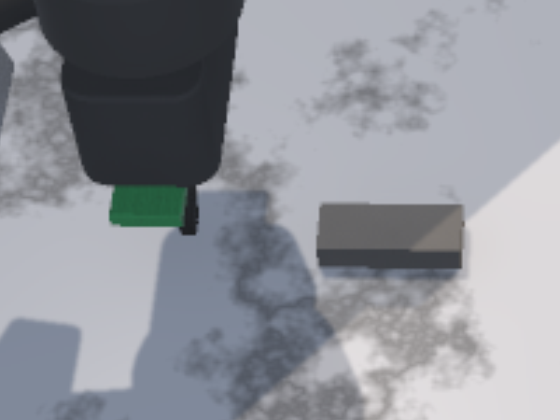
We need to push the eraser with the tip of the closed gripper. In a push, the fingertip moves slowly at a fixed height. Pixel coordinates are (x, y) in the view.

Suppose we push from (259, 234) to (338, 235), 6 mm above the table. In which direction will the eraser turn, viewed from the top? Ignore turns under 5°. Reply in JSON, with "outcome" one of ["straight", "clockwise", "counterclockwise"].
{"outcome": "straight"}
